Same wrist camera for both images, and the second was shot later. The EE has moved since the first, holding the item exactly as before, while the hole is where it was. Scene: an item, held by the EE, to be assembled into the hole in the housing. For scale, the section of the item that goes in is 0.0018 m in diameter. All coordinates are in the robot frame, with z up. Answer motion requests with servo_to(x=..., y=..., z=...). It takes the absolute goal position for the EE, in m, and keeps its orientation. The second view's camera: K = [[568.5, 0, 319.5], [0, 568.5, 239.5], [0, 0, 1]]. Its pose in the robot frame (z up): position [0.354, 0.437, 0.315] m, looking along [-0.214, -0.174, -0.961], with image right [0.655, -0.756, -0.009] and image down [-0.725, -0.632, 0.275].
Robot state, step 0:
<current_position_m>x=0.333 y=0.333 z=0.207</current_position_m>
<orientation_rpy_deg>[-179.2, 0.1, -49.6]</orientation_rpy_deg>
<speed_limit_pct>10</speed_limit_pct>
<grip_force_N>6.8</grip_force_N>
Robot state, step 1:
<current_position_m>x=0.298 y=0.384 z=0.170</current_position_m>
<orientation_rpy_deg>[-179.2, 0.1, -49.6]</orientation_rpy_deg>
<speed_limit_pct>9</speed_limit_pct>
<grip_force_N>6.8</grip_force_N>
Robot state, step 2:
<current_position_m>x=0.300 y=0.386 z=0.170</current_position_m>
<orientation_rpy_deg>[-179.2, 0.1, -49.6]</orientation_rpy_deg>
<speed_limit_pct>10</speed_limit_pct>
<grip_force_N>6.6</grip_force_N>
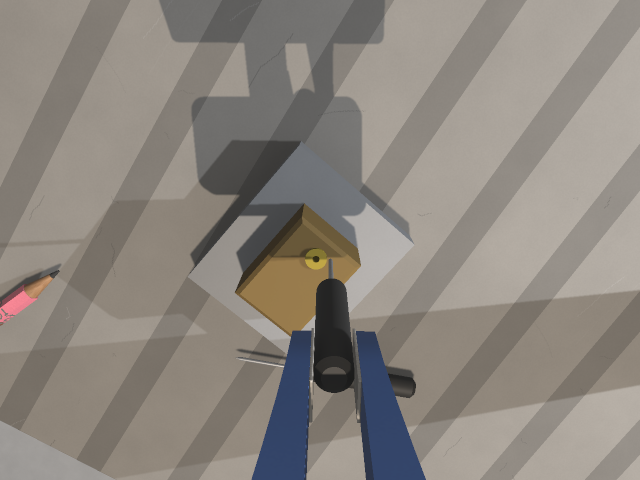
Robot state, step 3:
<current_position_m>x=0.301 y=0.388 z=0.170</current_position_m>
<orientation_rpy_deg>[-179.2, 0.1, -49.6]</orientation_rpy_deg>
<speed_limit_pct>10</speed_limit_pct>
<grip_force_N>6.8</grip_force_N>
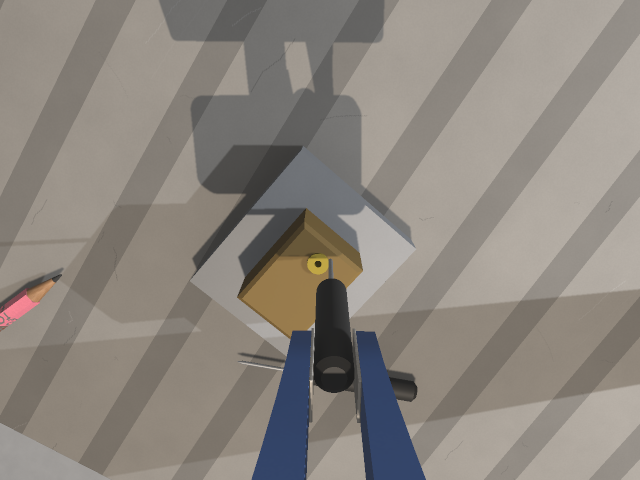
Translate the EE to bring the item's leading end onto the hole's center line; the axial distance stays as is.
servo_to(x=0.295, y=0.390, z=0.170)
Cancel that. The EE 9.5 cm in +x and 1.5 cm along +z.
servo_to(x=0.396, y=0.388, z=0.185)
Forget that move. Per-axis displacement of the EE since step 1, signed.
x=0.003 y=0.004 z=0.000
